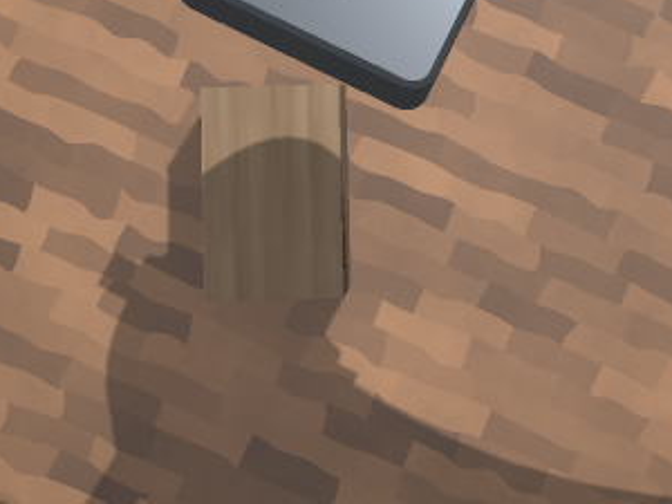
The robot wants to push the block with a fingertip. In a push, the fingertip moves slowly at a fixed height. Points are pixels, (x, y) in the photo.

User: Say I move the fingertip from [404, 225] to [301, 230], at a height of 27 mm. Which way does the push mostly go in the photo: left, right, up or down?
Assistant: left

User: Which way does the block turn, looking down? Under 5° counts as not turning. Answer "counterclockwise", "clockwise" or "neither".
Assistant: clockwise
